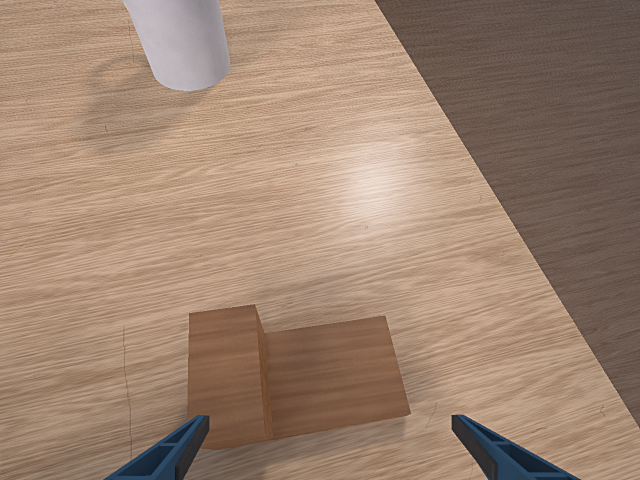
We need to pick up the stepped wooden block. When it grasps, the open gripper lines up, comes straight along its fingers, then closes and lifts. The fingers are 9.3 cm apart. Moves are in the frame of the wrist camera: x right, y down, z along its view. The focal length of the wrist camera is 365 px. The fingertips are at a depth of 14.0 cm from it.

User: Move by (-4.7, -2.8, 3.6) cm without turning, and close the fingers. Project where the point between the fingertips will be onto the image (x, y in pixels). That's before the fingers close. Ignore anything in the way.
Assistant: (231, 326)

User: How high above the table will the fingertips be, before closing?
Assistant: 6.9 cm

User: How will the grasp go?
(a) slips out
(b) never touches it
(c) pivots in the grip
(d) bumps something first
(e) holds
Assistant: b
